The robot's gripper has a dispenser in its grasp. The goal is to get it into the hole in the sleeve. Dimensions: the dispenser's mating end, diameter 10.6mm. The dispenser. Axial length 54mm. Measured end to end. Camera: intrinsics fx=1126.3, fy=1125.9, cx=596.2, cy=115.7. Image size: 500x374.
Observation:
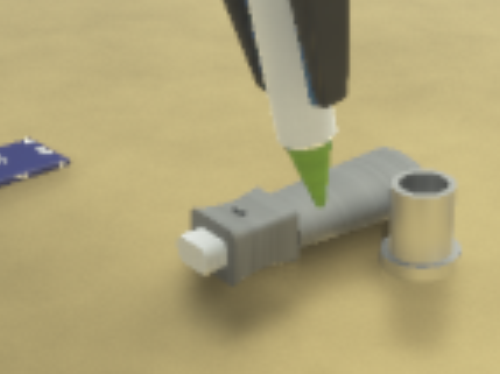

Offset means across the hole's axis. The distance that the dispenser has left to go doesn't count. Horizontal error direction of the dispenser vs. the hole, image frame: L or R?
L
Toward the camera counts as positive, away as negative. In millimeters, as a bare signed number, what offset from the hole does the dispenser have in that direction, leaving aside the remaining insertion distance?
15.3
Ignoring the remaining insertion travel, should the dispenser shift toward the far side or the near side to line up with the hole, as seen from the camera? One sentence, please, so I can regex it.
It should shift toward the far side.
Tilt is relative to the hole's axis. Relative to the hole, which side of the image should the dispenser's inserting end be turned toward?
Left
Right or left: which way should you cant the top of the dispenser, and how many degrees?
Right, 10 degrees
